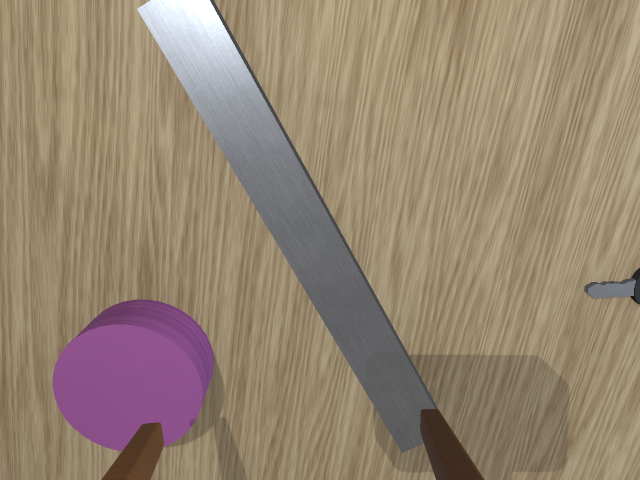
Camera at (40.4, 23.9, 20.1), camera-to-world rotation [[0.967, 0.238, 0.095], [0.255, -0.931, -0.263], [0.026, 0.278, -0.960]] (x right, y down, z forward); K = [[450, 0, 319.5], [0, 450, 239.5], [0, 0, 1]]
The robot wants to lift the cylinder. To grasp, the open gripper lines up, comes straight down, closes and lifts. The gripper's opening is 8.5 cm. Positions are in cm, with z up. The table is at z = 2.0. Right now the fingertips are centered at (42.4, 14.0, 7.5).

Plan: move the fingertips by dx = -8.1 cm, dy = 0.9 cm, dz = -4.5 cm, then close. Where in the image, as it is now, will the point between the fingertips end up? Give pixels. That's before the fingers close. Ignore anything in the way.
(104, 292)

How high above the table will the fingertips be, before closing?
1.0 cm

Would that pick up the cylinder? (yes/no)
no

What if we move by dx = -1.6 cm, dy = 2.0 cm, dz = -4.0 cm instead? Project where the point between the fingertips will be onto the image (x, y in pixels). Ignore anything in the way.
(267, 310)

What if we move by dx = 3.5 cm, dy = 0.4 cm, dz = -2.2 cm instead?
(385, 398)

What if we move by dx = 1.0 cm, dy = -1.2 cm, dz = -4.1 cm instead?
(310, 390)

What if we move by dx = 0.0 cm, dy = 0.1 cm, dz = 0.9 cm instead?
(292, 443)
